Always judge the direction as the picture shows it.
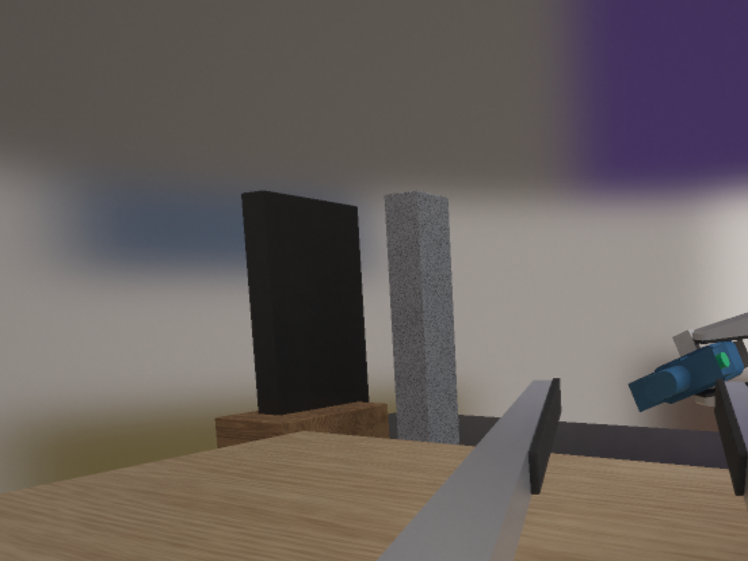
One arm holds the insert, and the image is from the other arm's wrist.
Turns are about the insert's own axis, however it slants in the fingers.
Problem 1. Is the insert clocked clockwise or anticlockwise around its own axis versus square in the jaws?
Anticlockwise

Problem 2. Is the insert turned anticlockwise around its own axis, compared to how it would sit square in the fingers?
Yes
